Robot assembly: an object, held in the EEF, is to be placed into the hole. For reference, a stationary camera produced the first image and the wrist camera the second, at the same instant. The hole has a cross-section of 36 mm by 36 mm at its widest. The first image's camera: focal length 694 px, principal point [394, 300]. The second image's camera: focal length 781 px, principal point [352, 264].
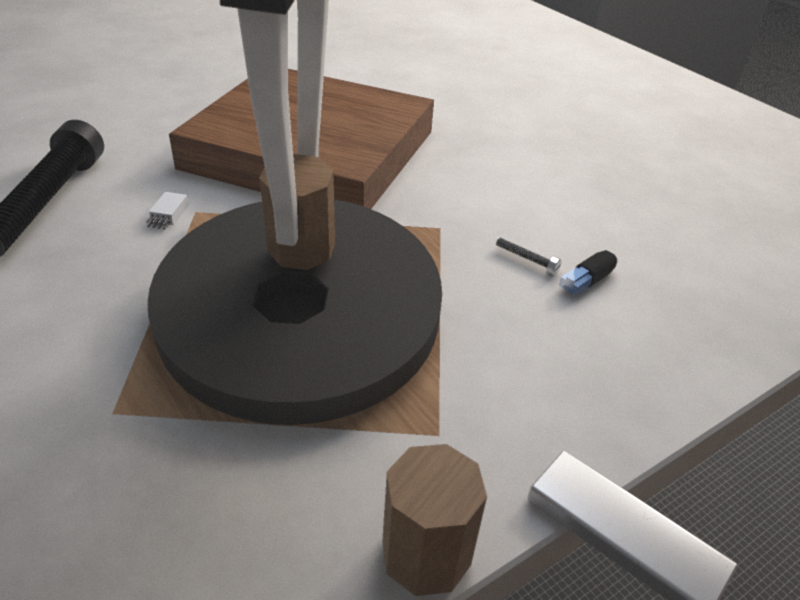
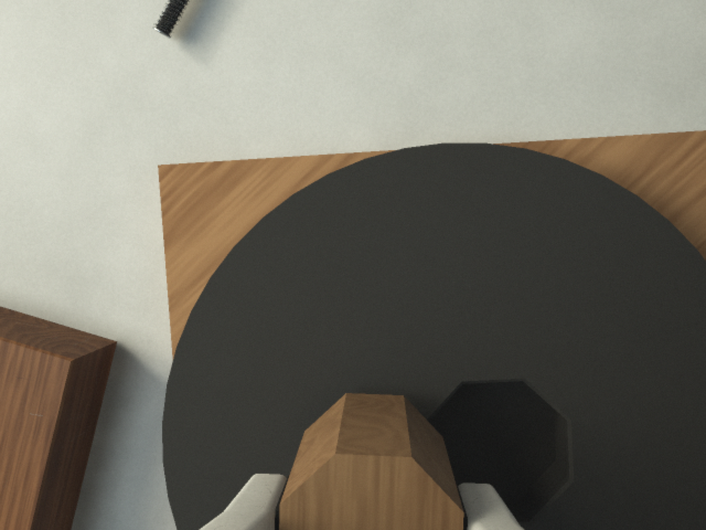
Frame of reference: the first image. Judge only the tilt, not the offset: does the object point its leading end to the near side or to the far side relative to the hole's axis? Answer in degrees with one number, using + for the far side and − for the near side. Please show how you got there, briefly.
Leading end at [301, 247]
30 mm back along its center line: [298, 202]
If it were straight, that would be at [298, 202]
The difference has a component of 0.0 px to the far side
At about 1.2 px/mm, that's 0.0 / 1.2 = 0.0 mm
Its tail end leans asin(0.0 / 30) = 0° that way
So: 0
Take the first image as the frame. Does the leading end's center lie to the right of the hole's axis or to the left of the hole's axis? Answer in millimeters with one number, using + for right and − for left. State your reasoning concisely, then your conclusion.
Leading end at [301, 247], hole at [290, 296]
Gap along the axis ≈ 6.5 mm
Pushed straight in, it lands at [302, 256]
Its miss has a component of 15.0 px right
Scale that way ≈ 1.91 px/mm
Offset = 15.0 / 1.91 = 7.9 mm
So: 7.9
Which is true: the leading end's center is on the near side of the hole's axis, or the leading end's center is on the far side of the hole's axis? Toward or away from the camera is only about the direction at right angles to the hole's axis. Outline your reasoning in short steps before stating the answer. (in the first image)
The first image: leading end at [301, 247], hole at [290, 296]
The second image: leading end at [372, 462], hole at [496, 454]
Let g be the gap along the axis, d the offset away from the first image's camera, and s the offset to the right in the first image
s ≈ 7.8 mm
In the first image it looks 25.7 mm out along the axis: 0.71 g + 0.7 d - 0.01 s = 25.7
In the second image it looks -28.1 mm across the axis (right is positive): -0.98 d + 0.19 s = -28.1
Solving: g = 6.5 mm, d = 30.2 mm
So: far side
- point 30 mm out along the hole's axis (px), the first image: [286, 252]
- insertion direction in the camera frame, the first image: [-0.04, 0.71, 0.71]
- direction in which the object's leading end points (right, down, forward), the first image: [-0.04, 0.71, 0.71]
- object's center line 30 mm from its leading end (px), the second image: [371, 509]
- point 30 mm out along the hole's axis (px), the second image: [517, 498]
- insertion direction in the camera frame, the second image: [0.03, -0.07, 1.00]
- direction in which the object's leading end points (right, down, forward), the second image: [0.03, -0.07, 1.00]
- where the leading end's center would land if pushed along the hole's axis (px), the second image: [372, 453]
